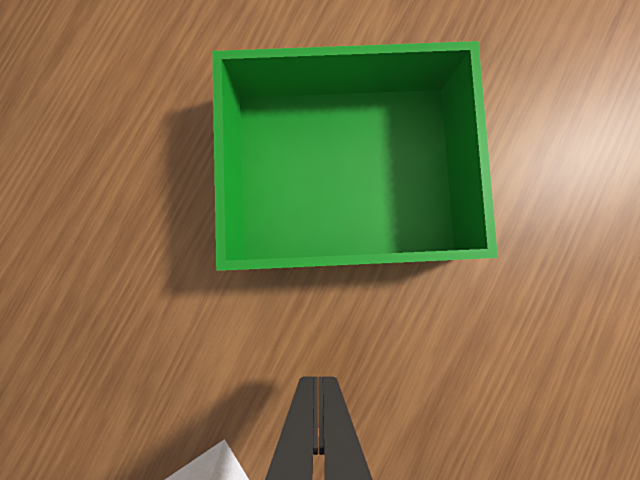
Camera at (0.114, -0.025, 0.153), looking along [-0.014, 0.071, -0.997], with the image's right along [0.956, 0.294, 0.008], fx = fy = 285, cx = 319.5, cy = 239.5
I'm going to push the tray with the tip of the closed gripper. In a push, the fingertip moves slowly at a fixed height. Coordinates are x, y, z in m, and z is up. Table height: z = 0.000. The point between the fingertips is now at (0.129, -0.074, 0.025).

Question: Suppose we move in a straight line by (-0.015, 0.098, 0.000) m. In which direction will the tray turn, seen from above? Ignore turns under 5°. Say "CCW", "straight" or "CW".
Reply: straight

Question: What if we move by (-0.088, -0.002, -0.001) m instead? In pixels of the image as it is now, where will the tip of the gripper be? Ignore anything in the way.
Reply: (125, 323)
